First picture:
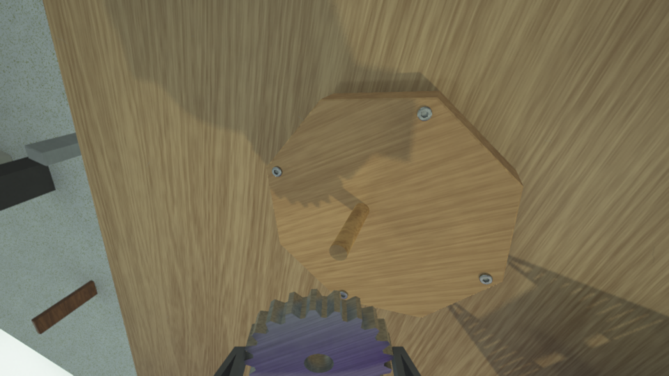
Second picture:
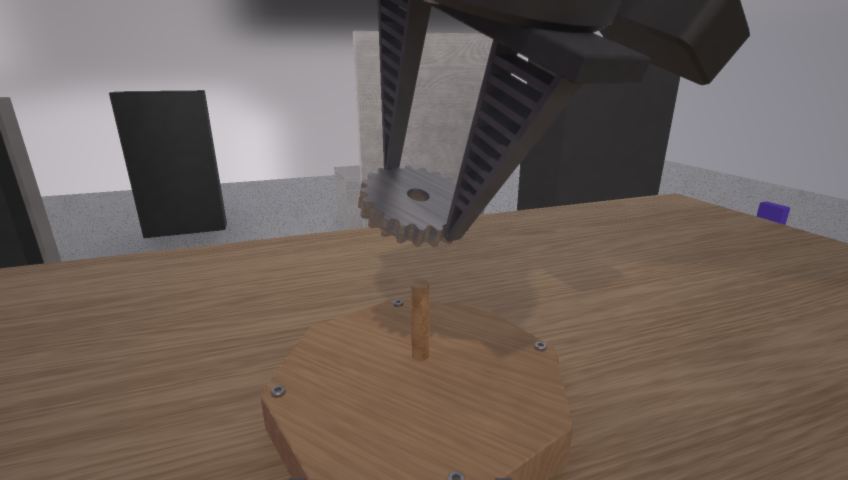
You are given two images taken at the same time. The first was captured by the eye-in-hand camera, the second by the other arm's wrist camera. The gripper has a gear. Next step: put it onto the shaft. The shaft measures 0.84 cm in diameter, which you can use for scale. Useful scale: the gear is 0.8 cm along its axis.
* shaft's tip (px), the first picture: x=338, y=252
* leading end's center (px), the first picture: x=320, y=340
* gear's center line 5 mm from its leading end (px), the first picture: x=319, y=354
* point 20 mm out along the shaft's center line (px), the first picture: x=320, y=285
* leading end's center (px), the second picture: x=414, y=211
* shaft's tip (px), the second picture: x=420, y=283
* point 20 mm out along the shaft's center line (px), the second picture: x=419, y=242
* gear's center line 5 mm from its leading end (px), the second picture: x=417, y=200
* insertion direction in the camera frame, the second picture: [0.00, 0.94, 0.35]
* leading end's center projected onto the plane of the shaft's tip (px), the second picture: x=415, y=292
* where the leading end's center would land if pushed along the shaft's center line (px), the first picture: x=352, y=268
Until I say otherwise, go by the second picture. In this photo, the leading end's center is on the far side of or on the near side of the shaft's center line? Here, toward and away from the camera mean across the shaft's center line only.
near side
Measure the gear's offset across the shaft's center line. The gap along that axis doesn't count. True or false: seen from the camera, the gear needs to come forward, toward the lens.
False
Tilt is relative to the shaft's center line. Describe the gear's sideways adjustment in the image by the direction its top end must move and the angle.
Left, 11°
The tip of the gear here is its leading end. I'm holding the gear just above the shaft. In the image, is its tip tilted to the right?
No
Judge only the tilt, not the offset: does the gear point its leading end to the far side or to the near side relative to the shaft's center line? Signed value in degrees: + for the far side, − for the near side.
17
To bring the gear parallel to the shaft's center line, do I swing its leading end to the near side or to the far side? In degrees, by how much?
17° to the near side
